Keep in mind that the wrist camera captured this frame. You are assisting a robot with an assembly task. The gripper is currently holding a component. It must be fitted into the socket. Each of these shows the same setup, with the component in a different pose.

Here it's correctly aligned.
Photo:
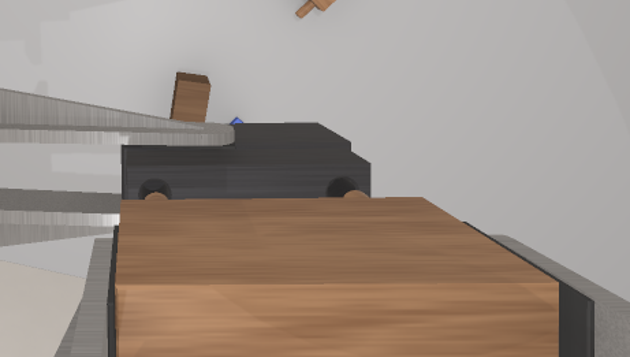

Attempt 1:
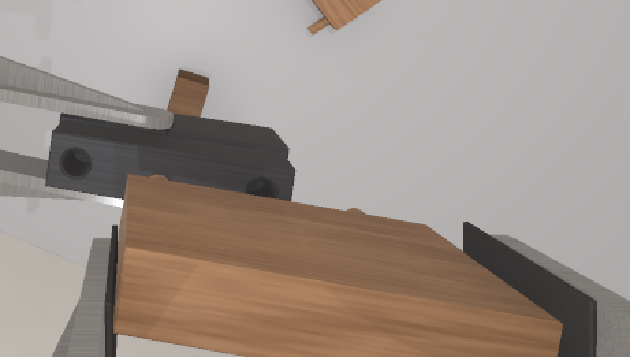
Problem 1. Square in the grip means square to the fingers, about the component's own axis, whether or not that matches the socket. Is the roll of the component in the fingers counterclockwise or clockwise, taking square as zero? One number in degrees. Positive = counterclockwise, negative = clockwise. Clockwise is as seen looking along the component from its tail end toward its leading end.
-10.4
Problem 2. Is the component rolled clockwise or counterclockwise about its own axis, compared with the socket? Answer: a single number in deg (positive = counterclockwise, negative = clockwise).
-1.9
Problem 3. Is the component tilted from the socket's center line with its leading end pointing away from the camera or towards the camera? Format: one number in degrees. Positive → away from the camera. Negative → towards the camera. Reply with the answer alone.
-1.2
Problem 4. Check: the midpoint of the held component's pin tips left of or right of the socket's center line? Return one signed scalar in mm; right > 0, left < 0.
19.1
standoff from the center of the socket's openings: 3.7 mm

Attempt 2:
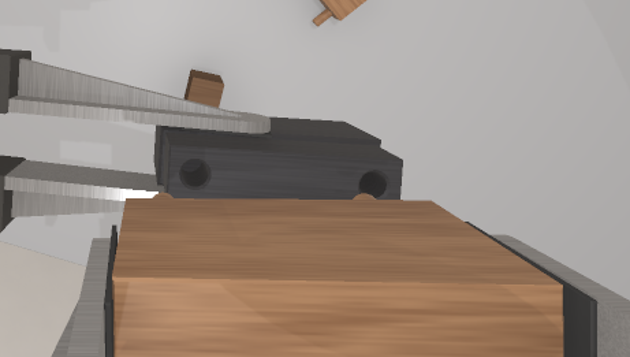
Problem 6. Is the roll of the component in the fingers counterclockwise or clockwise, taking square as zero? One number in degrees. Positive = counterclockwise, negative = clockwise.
0.0
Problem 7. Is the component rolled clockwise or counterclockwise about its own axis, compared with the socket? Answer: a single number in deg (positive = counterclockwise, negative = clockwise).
4.4
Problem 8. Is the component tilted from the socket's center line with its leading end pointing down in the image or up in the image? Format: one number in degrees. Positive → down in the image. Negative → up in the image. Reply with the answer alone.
0.9
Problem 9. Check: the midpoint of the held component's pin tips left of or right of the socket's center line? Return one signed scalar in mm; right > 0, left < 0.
-8.9
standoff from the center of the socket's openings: 12.2 mm
